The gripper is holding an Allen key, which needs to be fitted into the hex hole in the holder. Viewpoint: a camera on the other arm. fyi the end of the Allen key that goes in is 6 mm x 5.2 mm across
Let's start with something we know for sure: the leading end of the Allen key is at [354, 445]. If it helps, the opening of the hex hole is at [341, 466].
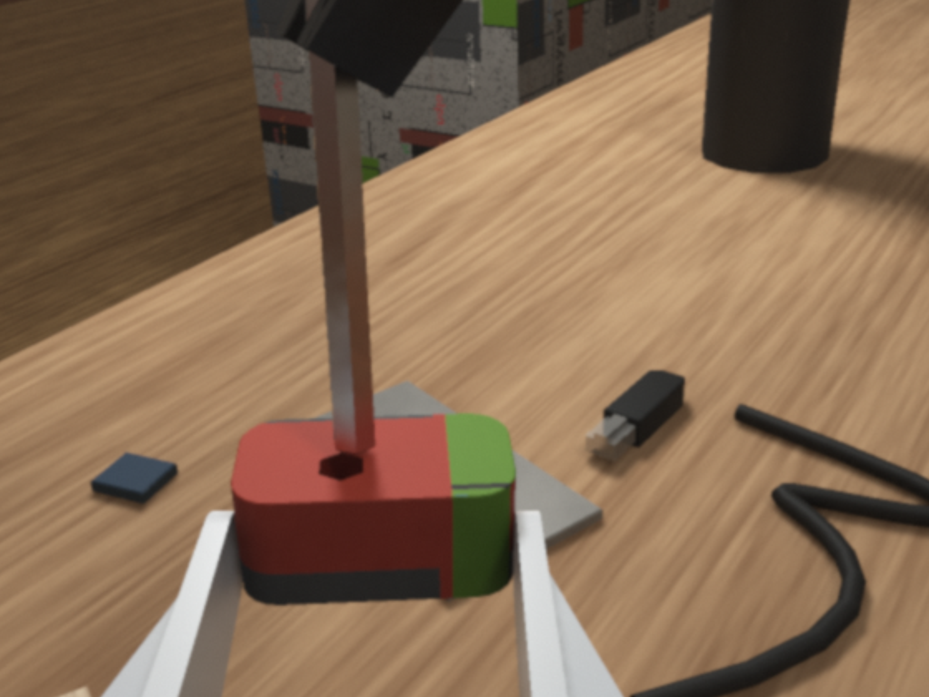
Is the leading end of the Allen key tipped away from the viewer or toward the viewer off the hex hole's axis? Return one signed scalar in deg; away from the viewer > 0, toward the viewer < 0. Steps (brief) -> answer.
Leading end at [354, 445]
30 mm back along its center line: [341, 221]
If it were straight, that would be at [342, 229]
The difference has a component of 9.4 px away from the viewer
At about 3.17 px/mm, that's 9.4 / 3.17 = 3.0 mm
Its back end leans asin(3.0 / 30) = 6° that way, so its leading end points toward the viewer
=> -6

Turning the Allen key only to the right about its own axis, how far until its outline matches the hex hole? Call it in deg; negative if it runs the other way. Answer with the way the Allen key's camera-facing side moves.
-6

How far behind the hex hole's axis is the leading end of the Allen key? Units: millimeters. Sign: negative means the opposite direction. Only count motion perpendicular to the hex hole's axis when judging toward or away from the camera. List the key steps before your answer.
Leading end at [354, 445], hex hole at [341, 466]
Gap along the axis ≈ 1.4 mm
Pushed straight in, it lands at [355, 453]
Its miss has a component of 11.4 px away from the viewer
Scale that way ≈ 4.4 px/mm
Offset = 11.4 / 4.4 = 2.6 mm
=> 2.6
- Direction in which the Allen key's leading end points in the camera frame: [0.02, 0.93, 0.37]
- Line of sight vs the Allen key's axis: 62°
